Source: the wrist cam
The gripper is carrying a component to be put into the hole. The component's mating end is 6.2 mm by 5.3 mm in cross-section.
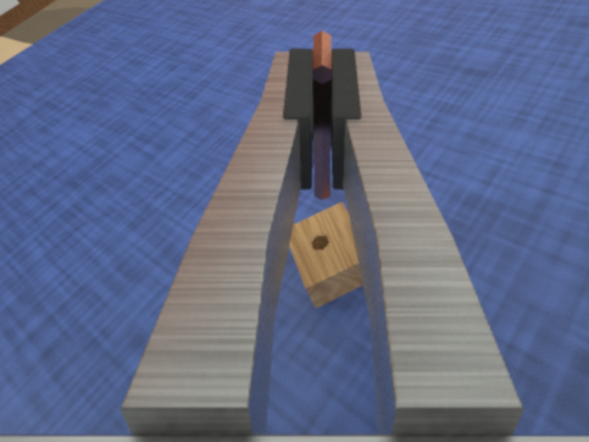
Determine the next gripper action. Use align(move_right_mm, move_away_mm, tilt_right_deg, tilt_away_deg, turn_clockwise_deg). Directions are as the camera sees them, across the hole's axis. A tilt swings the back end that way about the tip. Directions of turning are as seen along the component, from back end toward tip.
align(-7.0, -4.0, -16, 2, -19)

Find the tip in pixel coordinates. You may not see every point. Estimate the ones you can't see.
(322, 194)

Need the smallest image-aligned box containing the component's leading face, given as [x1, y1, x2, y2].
[314, 188, 330, 200]

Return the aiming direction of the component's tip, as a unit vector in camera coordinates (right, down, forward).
[0.00, 0.83, 0.56]

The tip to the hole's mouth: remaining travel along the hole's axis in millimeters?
16.2 mm

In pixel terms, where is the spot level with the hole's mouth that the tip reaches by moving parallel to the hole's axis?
(334, 224)

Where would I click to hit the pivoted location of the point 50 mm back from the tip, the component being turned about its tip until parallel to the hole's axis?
(274, 75)

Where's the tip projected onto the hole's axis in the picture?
(306, 211)
